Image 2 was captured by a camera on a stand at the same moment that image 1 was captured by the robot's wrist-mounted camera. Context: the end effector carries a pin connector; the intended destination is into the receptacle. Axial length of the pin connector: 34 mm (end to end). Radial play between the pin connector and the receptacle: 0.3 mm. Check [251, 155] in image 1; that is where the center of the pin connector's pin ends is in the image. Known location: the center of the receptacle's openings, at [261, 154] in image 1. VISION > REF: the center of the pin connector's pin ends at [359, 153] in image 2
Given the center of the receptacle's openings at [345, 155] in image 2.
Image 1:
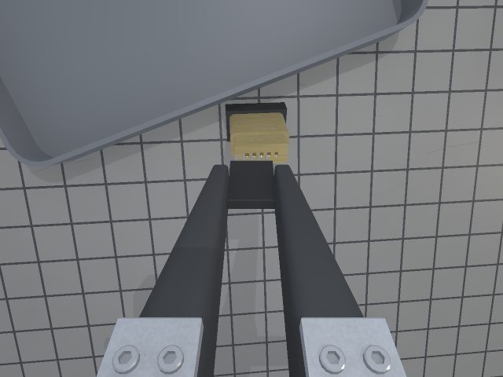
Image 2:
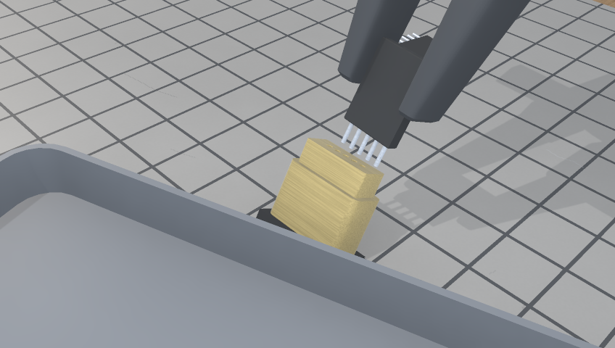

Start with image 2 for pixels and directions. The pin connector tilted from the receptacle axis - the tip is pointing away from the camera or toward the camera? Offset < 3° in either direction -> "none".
away
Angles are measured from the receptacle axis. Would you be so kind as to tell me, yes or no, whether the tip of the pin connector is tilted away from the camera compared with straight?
Yes
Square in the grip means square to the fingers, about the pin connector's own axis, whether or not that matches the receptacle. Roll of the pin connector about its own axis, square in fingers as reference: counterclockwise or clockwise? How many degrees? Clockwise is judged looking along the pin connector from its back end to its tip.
0°
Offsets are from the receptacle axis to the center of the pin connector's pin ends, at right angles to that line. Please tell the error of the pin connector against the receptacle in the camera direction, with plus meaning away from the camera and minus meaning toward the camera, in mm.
-4.0 mm
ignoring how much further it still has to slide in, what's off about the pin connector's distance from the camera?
it's too close
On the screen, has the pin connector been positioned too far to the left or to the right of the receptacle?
It has been positioned too far to the right.
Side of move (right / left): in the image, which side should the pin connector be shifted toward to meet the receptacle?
Left
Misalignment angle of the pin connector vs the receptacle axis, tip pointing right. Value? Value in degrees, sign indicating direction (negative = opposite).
-3
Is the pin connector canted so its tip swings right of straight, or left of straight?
Left
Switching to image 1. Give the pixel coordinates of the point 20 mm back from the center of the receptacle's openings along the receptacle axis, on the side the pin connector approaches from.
[266, 180]
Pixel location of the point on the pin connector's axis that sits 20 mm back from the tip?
[251, 181]
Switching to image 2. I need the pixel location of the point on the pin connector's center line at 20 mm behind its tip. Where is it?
[388, 95]
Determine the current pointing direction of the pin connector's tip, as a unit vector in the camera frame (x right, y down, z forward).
[-0.40, 0.85, 0.35]
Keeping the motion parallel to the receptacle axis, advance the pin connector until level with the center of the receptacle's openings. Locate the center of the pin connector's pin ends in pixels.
[355, 163]
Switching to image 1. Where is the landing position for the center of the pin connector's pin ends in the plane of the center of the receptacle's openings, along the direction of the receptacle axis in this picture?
[250, 152]
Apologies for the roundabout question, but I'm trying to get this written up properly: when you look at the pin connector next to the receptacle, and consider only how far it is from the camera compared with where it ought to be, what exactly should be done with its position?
Move it farther from the camera
